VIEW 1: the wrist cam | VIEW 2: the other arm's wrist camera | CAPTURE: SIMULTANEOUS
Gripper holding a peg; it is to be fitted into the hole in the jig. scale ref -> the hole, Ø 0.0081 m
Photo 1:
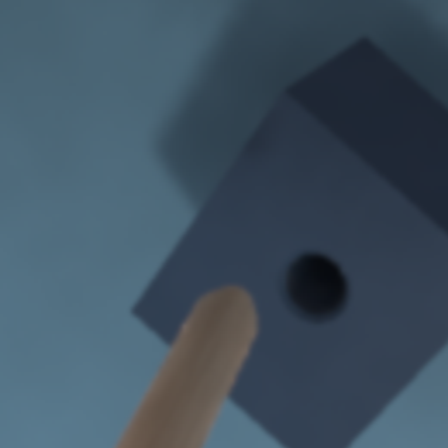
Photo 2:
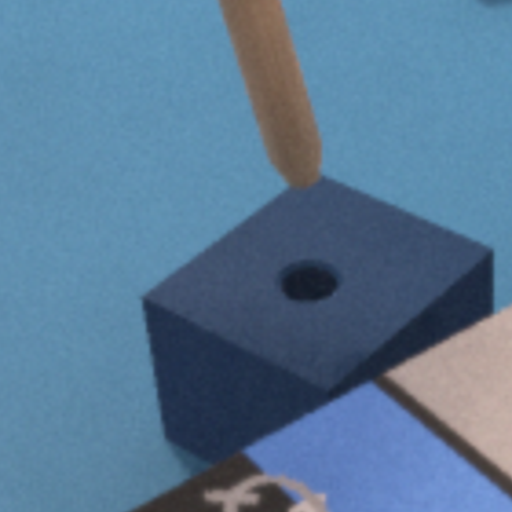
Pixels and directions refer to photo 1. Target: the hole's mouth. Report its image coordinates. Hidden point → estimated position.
(313, 286)
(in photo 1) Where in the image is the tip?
(233, 304)
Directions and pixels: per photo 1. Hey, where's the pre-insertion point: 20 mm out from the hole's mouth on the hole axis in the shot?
(248, 349)
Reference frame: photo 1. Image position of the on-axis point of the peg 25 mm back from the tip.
(176, 415)
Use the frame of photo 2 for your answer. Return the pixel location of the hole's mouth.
(308, 280)
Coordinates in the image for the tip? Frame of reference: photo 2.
(303, 179)
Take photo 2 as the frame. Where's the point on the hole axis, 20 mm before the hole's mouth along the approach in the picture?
(299, 162)
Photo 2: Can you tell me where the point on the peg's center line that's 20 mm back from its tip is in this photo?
(262, 43)
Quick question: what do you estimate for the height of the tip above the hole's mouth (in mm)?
21 mm
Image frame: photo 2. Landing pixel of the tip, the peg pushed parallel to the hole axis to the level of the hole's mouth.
(313, 306)
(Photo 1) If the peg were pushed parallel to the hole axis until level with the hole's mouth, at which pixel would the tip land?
(305, 239)
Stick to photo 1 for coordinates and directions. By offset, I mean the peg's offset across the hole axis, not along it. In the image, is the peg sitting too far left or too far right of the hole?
Left
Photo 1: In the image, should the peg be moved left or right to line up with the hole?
Right
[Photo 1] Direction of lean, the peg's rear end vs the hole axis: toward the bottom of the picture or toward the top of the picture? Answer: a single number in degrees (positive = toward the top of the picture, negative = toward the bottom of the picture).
-2
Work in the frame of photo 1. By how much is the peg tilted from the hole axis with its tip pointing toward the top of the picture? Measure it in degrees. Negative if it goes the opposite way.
+2
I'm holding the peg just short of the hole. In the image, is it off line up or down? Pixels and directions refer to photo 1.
up
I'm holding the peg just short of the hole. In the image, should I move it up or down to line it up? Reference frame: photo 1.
down
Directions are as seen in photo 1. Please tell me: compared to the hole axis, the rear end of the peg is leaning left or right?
Right
